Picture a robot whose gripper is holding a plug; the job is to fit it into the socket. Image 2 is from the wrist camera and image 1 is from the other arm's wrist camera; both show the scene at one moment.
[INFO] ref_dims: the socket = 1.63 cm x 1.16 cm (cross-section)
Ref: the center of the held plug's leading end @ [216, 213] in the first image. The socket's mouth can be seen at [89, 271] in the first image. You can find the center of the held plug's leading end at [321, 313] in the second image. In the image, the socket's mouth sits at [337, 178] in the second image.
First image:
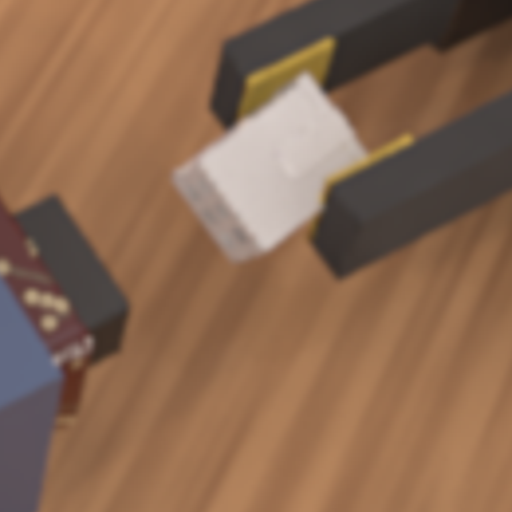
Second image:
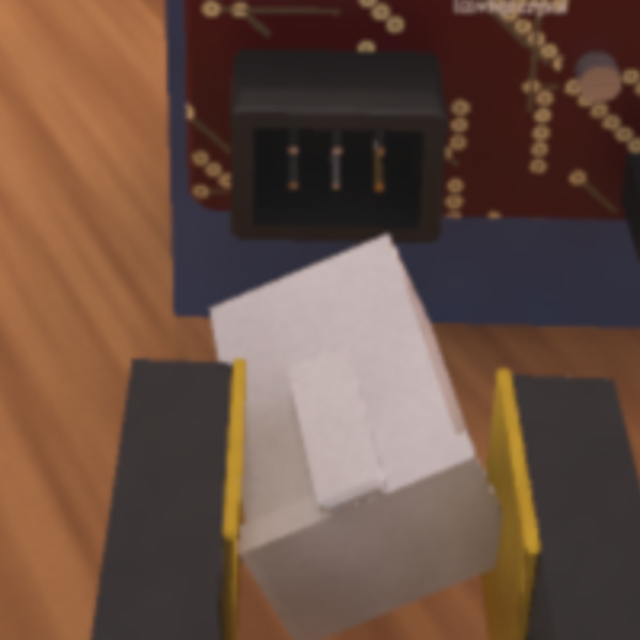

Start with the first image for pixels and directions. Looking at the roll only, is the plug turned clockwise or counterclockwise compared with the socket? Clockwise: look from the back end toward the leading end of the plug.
Counterclockwise
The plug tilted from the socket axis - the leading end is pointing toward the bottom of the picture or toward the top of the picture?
Down
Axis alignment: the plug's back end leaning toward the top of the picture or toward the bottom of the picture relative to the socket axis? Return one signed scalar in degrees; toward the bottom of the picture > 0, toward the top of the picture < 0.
-9.6
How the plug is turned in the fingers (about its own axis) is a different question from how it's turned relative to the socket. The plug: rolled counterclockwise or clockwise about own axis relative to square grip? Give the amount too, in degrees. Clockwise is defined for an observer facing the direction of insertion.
Counterclockwise, 22.7°
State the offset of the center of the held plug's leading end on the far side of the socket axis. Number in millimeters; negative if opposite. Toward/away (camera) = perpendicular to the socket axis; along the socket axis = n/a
-3
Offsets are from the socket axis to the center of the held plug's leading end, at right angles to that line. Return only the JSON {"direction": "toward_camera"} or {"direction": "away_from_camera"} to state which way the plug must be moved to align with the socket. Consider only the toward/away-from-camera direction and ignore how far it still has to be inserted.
{"direction": "away_from_camera"}
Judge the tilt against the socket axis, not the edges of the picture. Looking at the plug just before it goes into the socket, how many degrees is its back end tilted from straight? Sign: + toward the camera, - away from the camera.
-5.1°
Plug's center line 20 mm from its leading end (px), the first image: [313, 138]
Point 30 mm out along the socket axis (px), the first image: [264, 182]
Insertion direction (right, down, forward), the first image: [-0.88, 0.40, -0.25]
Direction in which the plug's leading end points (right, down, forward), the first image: [-0.78, 0.52, -0.36]
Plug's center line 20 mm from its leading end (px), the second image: [376, 526]
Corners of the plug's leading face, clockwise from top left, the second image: [209, 306], [387, 232], [428, 320], [258, 391]
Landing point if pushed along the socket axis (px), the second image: [319, 159]
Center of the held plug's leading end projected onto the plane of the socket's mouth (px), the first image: [97, 274]
